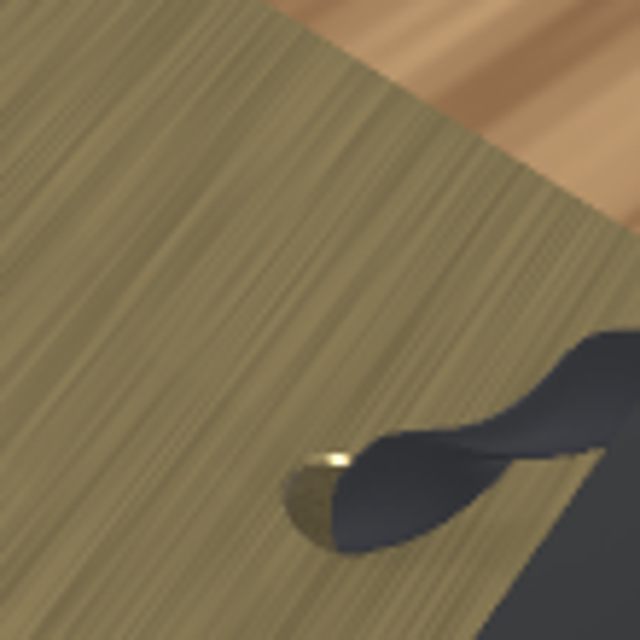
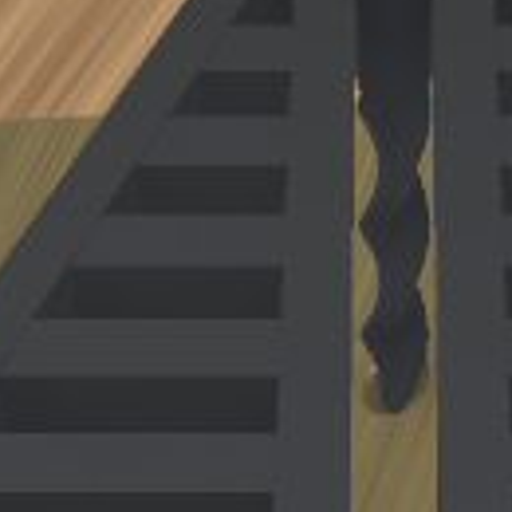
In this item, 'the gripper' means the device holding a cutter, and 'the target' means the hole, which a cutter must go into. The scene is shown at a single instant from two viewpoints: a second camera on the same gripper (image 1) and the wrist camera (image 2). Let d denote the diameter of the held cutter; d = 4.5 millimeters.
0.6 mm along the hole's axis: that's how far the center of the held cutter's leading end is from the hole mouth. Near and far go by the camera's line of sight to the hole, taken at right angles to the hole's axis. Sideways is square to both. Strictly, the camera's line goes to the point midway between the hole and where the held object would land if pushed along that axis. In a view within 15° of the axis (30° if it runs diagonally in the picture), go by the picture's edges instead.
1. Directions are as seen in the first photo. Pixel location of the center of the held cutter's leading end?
[348, 511]
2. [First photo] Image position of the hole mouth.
[340, 504]
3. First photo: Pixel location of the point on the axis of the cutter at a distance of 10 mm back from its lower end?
[531, 424]
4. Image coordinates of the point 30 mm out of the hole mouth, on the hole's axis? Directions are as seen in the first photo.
[620, 34]
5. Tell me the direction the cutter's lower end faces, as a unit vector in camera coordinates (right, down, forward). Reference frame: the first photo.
[-0.82, 0.42, 0.39]
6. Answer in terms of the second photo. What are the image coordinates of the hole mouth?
[395, 381]
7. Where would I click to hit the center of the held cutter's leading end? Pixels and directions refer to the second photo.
[393, 385]
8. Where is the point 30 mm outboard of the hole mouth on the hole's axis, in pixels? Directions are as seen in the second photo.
[164, 101]
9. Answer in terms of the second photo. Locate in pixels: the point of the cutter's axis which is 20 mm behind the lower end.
[393, 192]
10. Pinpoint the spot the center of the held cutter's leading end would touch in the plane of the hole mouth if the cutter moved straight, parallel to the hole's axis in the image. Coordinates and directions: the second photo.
[398, 390]
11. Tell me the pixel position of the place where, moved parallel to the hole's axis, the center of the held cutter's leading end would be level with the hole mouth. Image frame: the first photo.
[342, 520]
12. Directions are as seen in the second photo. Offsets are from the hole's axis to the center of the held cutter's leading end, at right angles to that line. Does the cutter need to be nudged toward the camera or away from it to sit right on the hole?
Away from it
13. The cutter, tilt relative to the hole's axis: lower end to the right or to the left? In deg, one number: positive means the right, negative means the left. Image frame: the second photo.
-22
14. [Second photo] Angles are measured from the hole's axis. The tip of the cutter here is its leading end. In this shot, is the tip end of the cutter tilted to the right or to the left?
It's tilted to the left.
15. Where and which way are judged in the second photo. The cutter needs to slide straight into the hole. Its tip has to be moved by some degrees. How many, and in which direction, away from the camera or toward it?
18 degrees, toward the camera.
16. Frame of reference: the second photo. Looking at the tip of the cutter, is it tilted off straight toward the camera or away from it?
Away
